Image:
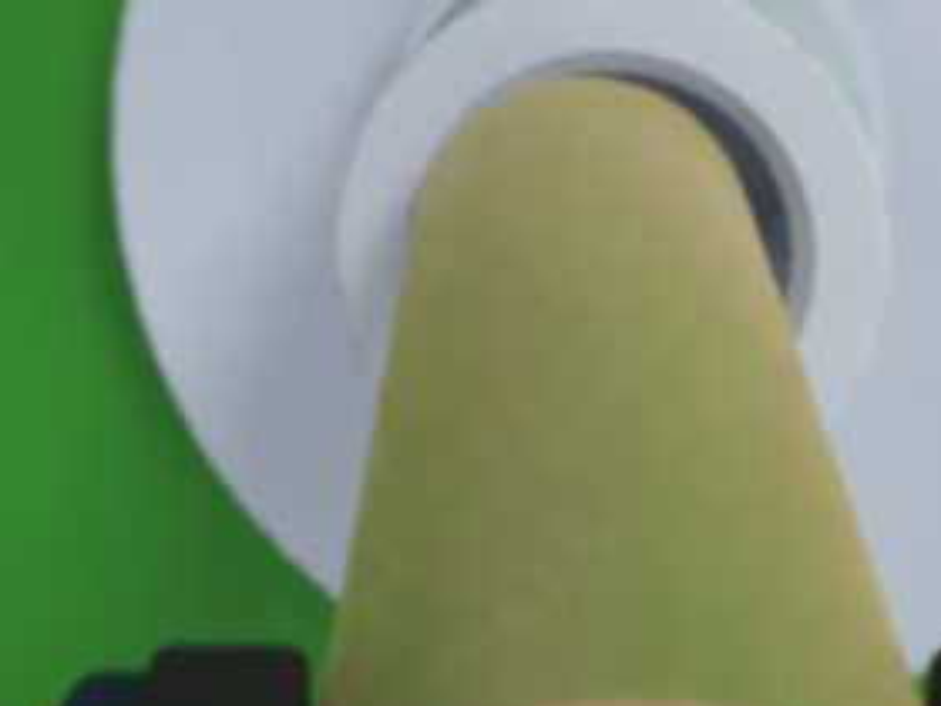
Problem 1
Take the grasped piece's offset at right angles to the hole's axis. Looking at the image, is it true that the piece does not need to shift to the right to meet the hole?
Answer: No

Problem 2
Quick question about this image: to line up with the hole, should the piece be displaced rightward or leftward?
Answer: It should be displaced rightward.

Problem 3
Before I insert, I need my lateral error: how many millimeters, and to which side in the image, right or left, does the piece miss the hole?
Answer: 1.9 mm, left

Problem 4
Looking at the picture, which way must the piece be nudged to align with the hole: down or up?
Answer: Down

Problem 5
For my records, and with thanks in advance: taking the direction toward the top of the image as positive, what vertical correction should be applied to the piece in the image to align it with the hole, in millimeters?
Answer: -2.8 mm

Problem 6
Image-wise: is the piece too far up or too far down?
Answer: Too far up

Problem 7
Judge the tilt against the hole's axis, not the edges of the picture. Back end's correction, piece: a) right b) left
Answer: b
